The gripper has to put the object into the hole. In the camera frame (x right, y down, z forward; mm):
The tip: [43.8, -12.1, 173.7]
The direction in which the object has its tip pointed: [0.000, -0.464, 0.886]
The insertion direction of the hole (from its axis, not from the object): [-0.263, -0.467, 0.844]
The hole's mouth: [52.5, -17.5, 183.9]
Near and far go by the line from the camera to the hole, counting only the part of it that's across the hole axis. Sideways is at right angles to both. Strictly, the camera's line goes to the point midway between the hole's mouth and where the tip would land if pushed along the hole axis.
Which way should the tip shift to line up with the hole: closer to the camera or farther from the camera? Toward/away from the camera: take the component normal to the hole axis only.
farther

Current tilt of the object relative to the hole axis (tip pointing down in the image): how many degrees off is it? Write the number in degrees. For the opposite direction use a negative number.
-9

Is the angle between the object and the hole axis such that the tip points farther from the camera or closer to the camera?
farther

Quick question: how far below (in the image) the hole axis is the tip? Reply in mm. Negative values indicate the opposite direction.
7.0
